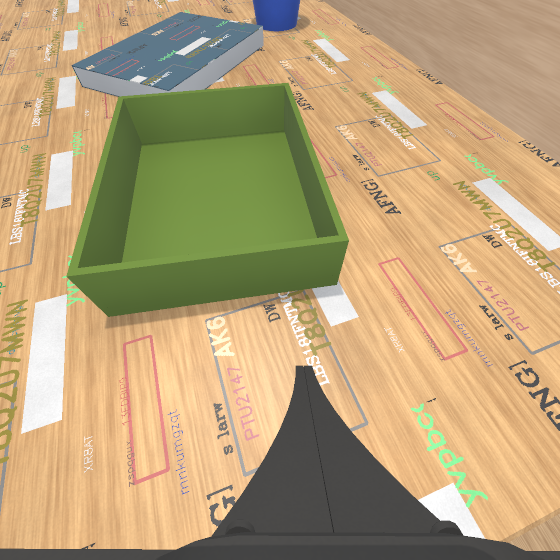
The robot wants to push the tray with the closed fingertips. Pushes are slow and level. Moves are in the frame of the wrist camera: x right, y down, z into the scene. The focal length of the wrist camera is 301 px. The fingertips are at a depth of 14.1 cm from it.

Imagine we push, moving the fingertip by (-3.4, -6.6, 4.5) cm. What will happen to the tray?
It slides along with almost no turn.

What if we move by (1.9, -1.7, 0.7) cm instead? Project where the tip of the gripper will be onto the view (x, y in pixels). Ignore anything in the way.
(340, 337)
